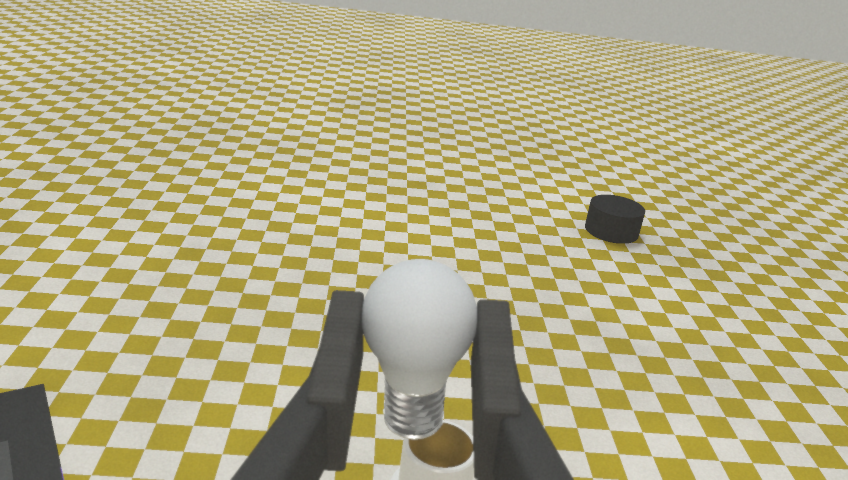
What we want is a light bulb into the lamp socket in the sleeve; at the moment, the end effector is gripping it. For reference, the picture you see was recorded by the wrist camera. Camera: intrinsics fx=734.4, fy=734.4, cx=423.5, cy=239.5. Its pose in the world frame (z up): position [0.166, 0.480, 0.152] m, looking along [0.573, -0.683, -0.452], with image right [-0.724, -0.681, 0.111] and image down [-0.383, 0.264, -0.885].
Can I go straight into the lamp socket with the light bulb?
No. Swing the light bulb's top 2.8° to the right and 5.0° away from the viewer, pivoting on its leading end. Move the light bulb 7.2 mm to the right and 2.2 mm away from the viewer. Then guide it straight in.
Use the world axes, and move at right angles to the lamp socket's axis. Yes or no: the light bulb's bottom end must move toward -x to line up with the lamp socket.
Yes
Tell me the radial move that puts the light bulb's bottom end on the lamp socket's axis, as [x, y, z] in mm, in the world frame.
[-4.5, -6.1, 0.0]
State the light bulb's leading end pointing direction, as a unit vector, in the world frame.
[0.01, -0.10, -1.00]
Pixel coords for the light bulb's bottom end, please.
(413, 418)
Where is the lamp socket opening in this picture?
(440, 443)
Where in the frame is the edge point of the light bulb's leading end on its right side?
(442, 421)
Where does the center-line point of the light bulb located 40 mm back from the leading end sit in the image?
(422, 274)
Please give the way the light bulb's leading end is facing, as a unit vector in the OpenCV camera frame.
[-0.05, 0.85, 0.53]
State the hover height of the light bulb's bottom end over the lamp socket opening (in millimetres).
8.2 mm
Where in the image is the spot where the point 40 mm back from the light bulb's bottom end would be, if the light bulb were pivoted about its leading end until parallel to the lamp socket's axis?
(433, 267)
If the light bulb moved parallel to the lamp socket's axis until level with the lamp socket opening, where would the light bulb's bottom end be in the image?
(409, 445)
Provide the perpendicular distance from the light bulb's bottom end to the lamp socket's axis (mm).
7.6 mm
